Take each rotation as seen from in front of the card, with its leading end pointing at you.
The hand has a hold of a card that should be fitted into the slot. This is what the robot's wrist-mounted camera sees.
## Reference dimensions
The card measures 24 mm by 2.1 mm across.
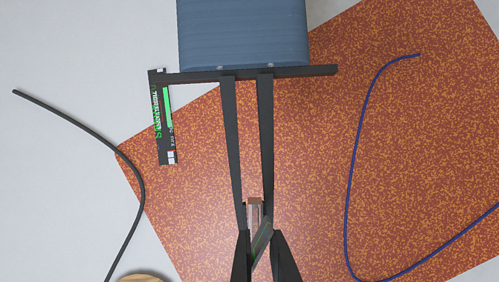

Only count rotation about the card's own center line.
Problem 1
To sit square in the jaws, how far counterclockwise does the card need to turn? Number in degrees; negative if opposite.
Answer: -28
